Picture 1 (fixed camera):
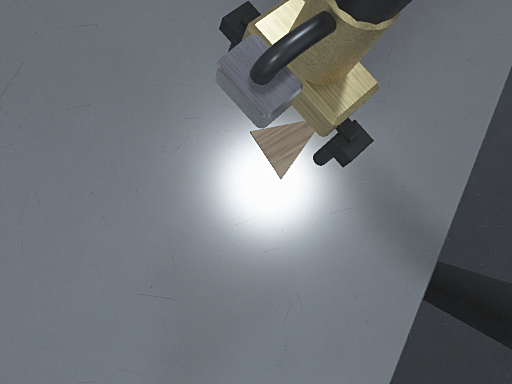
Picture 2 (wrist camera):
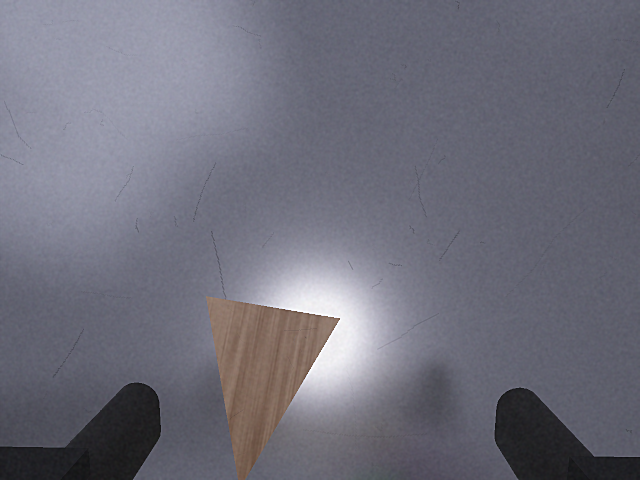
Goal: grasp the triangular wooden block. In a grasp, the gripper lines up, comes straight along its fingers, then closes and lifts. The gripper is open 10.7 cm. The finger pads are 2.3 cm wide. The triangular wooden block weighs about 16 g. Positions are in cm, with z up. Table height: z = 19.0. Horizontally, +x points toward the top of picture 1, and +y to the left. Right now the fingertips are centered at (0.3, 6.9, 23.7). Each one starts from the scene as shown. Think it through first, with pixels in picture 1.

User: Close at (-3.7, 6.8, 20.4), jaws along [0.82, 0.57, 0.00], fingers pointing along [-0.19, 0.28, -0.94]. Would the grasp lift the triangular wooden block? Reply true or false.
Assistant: Open fingertips: (248, 110) and (309, 199)
Their height above the table: 1.4 cm
Way in: clear.
The fingers overlap it by 0.3 cm from their tips.
They meet a corner or a slope.
That's too steep for friction to hold.
Answer: false

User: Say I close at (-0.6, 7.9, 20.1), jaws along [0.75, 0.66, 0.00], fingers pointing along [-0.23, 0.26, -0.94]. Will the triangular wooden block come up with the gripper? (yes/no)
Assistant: Open fingertips: (231, 83) and (303, 163)
Their height above the table: 1.1 cm
Way in: clear.
The fingers overlap it by 0.7 cm from their tips.
They meet a corner or a slope.
That's too steep for friction to hold.
Answer: no
